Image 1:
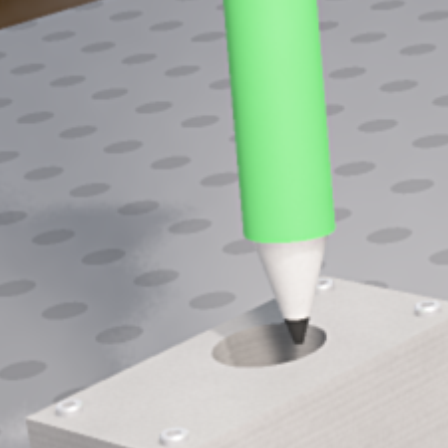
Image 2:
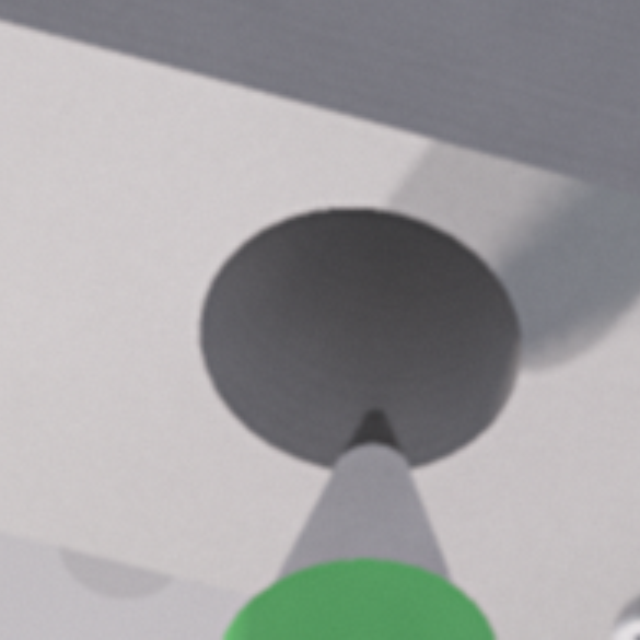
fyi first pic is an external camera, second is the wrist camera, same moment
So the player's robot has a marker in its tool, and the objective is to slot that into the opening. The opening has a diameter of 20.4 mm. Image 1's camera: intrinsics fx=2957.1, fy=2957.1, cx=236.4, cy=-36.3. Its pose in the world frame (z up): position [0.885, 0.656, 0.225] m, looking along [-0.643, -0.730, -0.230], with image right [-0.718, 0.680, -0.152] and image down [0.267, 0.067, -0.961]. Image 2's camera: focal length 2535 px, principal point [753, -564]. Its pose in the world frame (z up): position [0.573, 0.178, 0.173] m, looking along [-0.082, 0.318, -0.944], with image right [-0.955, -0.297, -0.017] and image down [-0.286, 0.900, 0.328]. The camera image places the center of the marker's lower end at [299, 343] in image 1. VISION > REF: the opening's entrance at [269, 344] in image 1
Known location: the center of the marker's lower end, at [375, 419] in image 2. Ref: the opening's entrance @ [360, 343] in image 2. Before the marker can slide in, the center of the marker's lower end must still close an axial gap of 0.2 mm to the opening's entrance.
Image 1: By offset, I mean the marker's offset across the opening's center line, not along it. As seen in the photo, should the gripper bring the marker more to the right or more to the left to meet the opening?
It should bring it more to the left.
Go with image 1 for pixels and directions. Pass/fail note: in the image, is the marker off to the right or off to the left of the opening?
Off to the right
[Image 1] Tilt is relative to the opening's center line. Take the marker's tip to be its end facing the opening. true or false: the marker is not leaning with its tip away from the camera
true
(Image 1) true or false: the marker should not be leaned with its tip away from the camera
false
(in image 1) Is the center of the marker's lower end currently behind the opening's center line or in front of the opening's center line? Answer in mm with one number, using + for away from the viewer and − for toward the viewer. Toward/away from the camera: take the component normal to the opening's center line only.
-2.4
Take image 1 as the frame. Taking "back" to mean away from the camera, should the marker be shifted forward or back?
back
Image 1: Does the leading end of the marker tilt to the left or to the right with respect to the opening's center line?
left
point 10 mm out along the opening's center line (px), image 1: [260, 291]
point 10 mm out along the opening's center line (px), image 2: [332, 455]
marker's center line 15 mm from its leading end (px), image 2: [363, 601]
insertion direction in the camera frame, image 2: [0.02, -0.33, 0.94]
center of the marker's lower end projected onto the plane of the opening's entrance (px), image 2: [376, 416]
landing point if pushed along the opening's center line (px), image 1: [299, 344]
